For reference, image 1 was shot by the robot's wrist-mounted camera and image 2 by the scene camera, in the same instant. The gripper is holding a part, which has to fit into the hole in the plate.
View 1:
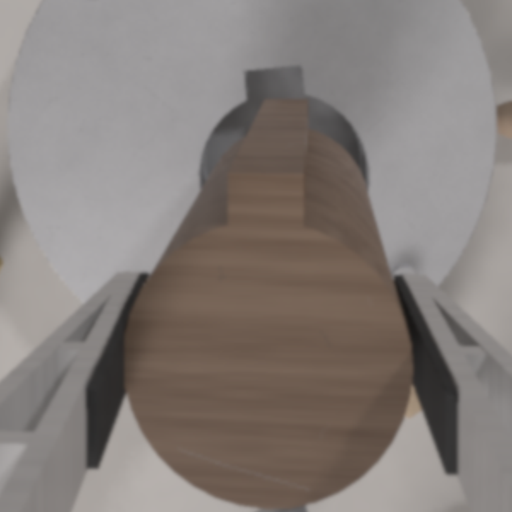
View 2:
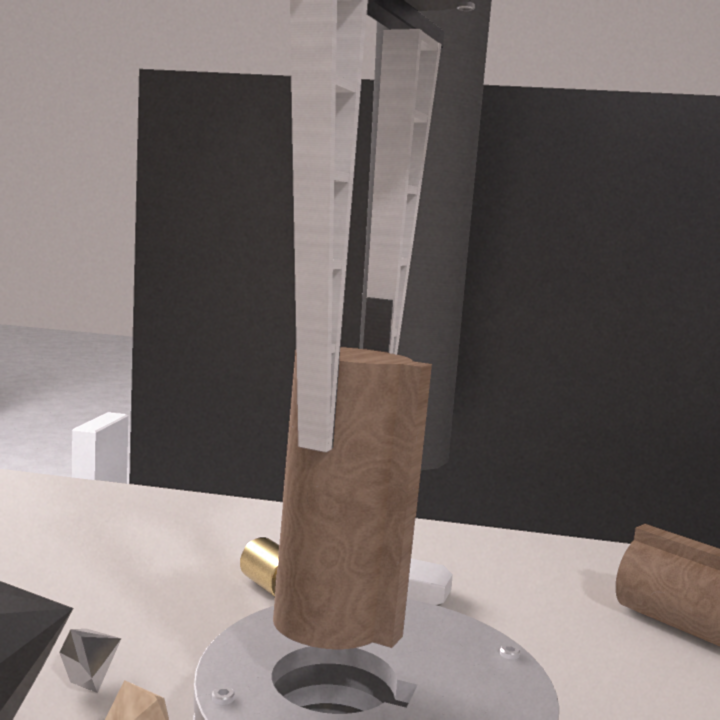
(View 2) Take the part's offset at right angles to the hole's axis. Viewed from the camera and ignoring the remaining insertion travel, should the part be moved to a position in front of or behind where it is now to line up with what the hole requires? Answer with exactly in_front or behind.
in_front
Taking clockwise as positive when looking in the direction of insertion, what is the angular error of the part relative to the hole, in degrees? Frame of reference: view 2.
6°
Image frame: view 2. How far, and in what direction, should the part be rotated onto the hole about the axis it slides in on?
6 degrees counterclockwise
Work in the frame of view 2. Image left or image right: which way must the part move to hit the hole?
Image right
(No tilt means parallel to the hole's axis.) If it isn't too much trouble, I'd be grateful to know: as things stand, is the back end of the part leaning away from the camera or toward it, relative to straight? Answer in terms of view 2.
Away
